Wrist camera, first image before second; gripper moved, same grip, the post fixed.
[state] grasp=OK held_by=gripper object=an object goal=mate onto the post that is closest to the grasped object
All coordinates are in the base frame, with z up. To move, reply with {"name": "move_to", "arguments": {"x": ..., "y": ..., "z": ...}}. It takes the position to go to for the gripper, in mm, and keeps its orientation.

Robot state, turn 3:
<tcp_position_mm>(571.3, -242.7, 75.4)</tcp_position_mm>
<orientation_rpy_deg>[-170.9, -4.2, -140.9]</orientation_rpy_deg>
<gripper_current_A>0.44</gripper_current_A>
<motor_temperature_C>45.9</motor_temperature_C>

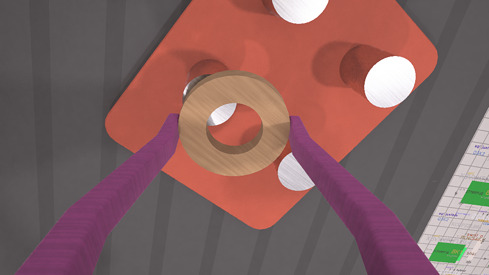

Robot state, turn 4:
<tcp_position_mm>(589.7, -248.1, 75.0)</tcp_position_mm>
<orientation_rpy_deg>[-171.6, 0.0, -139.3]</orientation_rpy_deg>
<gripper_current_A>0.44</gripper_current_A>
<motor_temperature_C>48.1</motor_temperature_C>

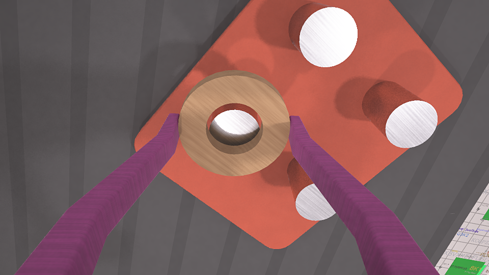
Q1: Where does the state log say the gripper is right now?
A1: (589.7, -248.1, 75.0)
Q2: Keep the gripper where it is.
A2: {"name": "move_to", "arguments": {"x": 589.7, "y": -248.1, "z": 75.0}}
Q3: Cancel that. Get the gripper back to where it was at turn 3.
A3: {"name": "move_to", "arguments": {"x": 571.3, "y": -242.7, "z": 75.4}}
